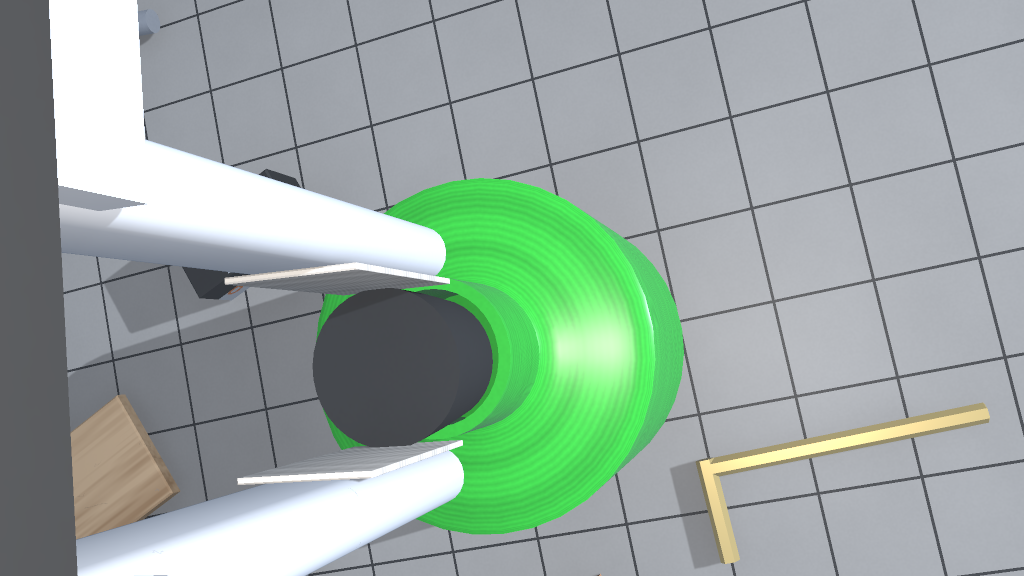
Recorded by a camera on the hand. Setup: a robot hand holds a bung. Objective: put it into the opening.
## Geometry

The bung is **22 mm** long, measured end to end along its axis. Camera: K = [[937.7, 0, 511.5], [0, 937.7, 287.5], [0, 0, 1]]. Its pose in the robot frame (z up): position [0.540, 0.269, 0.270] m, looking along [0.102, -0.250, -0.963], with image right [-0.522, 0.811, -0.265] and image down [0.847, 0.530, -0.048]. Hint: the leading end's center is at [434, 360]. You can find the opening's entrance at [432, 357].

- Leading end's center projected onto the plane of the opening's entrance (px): [437, 359]
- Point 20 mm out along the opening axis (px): [392, 360]
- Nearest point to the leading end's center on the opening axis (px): [429, 357]
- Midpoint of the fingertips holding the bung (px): [401, 366]
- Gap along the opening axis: 1.7 mm
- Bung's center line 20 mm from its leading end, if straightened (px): [394, 363]
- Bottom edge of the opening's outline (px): [437, 426]
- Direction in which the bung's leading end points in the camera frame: [0.31, 0.01, 0.95]
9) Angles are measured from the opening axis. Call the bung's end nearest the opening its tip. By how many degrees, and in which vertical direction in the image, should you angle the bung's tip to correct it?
1.9° down
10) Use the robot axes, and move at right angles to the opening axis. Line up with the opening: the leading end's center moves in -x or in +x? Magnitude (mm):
+x, 0.2 mm
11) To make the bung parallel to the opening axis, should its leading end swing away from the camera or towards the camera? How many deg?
Away, 2.7°
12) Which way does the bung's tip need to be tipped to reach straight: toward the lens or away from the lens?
Away from the lens, by 2.7°.
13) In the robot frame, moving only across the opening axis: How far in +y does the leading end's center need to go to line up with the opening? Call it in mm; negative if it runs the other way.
-1.1
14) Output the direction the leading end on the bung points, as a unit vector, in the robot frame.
[-0.05, 0.02, -1.00]
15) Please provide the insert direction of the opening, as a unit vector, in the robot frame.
[0.00, 0.00, -1.00]
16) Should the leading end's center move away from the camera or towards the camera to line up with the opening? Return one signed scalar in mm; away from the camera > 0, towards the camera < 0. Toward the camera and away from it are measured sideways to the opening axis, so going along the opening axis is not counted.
1.0
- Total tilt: 3.3°
